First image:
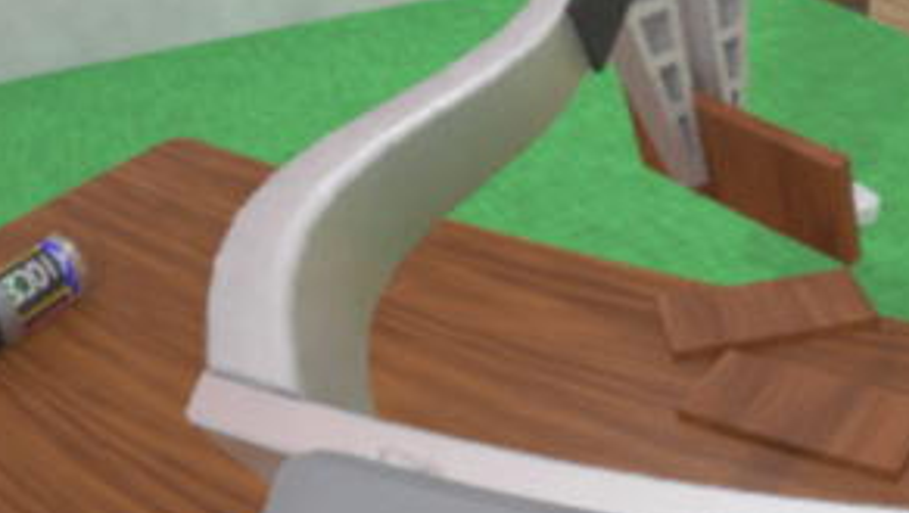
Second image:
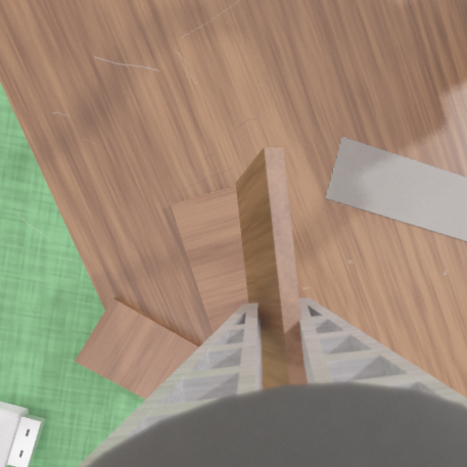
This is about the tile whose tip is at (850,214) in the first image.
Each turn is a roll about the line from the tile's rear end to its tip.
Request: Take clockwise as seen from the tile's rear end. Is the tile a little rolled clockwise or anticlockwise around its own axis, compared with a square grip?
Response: Clockwise
